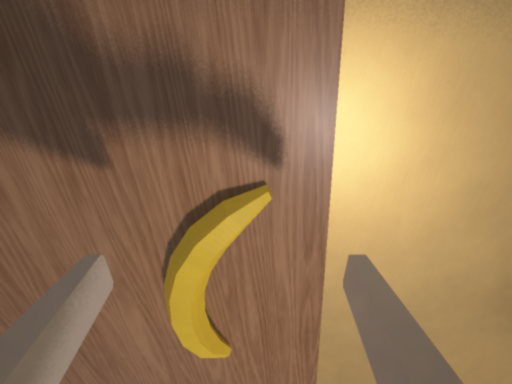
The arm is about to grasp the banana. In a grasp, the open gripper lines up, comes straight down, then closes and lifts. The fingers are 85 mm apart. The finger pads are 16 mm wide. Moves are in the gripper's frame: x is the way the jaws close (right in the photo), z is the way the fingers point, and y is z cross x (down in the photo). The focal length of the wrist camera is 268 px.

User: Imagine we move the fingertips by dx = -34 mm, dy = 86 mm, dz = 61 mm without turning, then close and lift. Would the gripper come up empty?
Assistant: No

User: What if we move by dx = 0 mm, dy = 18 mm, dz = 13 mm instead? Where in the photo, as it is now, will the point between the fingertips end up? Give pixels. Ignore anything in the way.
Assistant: [231, 276]

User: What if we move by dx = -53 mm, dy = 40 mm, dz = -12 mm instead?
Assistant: [96, 366]

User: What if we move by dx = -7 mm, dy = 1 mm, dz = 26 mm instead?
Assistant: [217, 227]

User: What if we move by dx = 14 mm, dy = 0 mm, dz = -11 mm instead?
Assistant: [268, 293]
